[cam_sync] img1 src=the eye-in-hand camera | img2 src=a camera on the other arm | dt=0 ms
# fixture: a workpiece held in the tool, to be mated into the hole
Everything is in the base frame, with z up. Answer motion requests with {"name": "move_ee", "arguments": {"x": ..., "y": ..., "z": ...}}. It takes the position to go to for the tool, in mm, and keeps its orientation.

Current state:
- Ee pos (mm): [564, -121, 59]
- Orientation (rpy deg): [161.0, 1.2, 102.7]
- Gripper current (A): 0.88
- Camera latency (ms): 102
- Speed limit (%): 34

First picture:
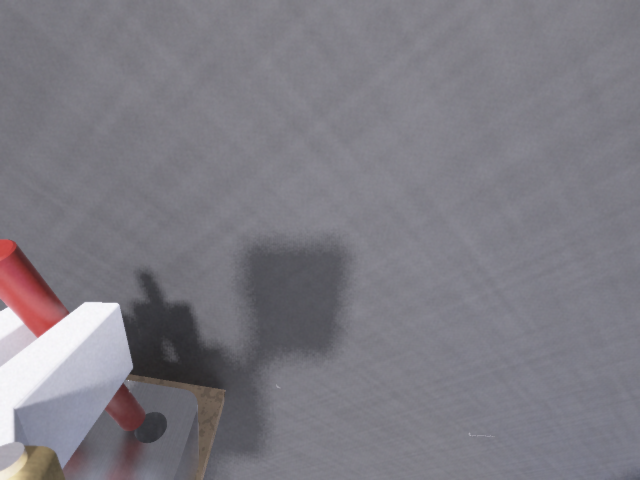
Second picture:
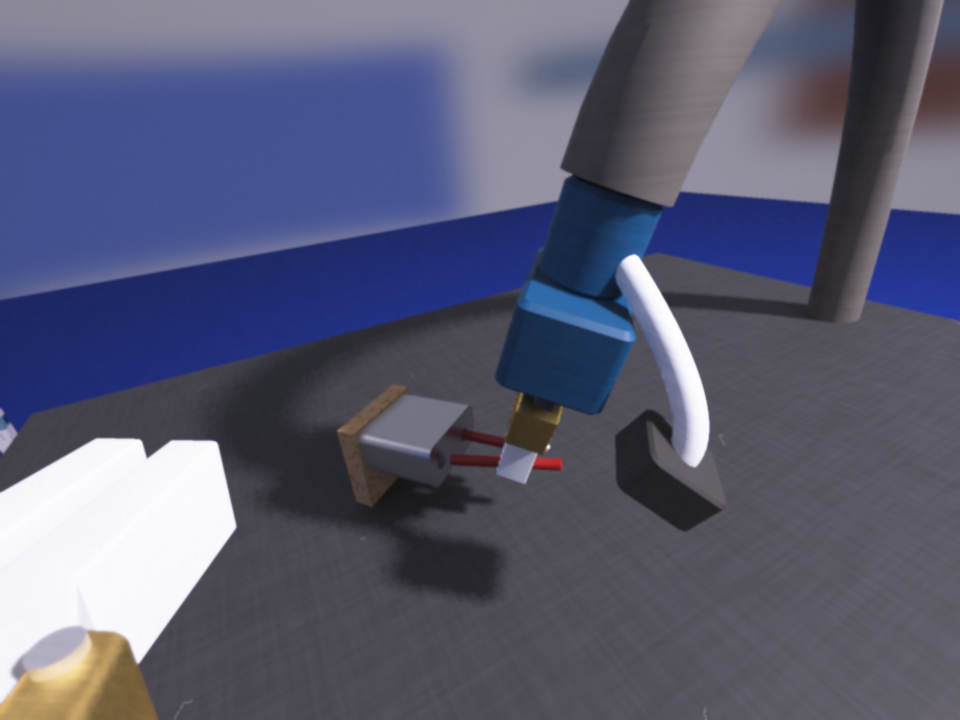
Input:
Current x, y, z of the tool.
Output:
[564, -121, 59]
